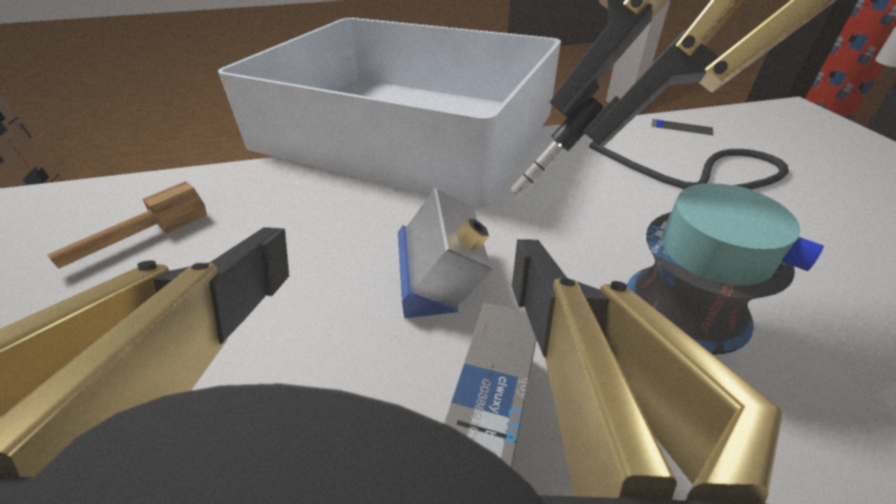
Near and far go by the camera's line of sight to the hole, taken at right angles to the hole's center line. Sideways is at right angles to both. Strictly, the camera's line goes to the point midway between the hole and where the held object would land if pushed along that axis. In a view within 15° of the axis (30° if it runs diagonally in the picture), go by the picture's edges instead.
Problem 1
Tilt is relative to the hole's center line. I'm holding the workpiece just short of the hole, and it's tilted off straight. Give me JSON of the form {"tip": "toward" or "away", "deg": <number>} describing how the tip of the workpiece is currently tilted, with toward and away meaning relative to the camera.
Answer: {"tip": "toward", "deg": 14}

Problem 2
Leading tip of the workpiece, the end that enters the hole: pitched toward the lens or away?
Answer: Toward the lens

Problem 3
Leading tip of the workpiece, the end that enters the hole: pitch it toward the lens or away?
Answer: Away

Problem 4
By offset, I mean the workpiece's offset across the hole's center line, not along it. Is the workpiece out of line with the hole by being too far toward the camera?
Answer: No

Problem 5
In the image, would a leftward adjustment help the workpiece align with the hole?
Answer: Yes
